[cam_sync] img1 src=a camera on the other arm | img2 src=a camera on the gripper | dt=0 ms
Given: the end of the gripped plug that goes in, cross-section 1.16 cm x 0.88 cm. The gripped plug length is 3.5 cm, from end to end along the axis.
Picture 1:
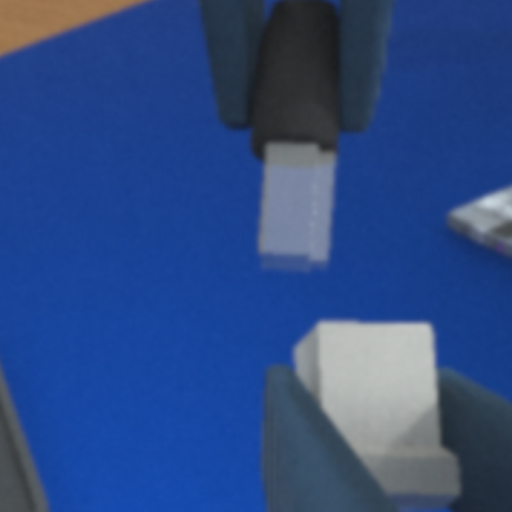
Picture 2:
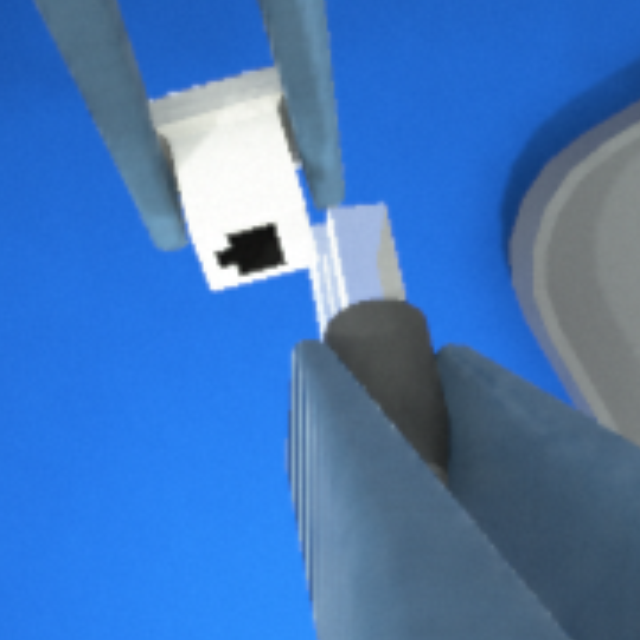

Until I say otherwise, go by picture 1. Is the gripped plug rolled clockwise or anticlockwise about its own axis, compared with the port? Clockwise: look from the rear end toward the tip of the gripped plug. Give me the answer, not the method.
Clockwise
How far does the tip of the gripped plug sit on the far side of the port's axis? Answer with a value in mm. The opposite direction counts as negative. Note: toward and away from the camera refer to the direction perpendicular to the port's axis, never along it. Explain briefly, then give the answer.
Picture 1: tip at [284, 262], port at [359, 335]
Picture 2: tip at [353, 234], port at [256, 250]
Let g be the gap along the axis, d the offset away from picture 1's camera, and s the offset to the right in picture 1
s ≈ -9.5 mm
In picture 1 it looks 9.9 mm out along the axis: 0.98 g - 0.21 d - 0.01 s = 9.9
In picture 2 it looks 0.9 mm out along the axis: 0.85 g + 0.51 d - 0.1 s = 0.9
Solving: g = 7.4 mm, d = -12.4 mm
So: -12.4
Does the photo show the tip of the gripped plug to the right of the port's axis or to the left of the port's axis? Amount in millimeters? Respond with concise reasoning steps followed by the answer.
Tip at [284, 262], port at [359, 335]
Gap along the axis ≈ 7.4 mm
Pushed straight in, it lands at [286, 317]
Its miss has a component of 71.8 px to the left
Scale that way ≈ 7.55 px/mm
Offset = 71.8 / 7.55 = 9.5 mm
So: 9.5 mm left
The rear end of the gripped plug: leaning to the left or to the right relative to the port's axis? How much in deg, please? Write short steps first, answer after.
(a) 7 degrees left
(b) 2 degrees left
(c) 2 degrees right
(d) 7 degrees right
Tip at [284, 262]
30 mm back along its center line: [301, 48]
If it were straight, that would be at [276, 57]
The difference has a component of 25.4 px to the right
At about 7.34 px/mm, that's 25.4 / 7.34 = 3.5 mm
Its rear end leans asin(3.5 / 30) = 7° that way, so its tip points to the left
So: d
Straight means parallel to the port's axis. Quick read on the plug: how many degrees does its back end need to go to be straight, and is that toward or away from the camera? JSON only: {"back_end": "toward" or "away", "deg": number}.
{"back_end": "away", "deg": 6}
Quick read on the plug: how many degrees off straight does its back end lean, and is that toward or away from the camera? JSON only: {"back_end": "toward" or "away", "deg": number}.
{"back_end": "toward", "deg": 6}
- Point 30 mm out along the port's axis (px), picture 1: [348, 135]
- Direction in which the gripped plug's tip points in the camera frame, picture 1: [-0.11, 0.98, -0.15]
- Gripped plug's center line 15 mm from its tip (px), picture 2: [372, 333]
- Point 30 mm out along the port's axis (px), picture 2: [310, 453]
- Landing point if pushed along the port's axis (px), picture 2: [337, 186]
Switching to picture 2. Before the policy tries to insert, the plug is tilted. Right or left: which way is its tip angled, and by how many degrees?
Right, 5 degrees
